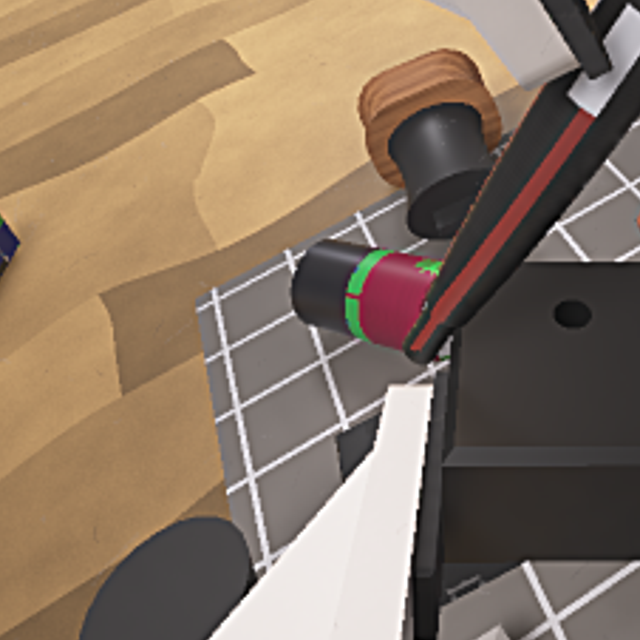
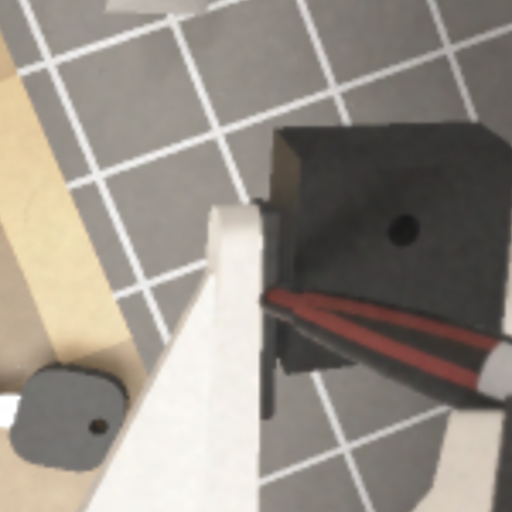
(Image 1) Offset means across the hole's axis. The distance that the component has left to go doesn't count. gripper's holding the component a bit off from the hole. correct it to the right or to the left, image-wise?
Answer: to the right

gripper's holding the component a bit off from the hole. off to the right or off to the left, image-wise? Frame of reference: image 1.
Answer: to the left

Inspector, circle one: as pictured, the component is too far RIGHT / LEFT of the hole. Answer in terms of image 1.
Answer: Left

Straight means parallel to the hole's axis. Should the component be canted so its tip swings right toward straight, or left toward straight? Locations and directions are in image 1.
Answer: Right

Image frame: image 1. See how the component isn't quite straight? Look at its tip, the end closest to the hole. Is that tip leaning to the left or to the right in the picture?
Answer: Left

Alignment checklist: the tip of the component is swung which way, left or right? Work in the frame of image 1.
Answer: left

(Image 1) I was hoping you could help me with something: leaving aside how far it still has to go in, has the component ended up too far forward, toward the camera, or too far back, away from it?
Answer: forward

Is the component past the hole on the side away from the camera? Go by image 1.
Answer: No

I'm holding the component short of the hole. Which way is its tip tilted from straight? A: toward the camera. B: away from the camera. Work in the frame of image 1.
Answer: A
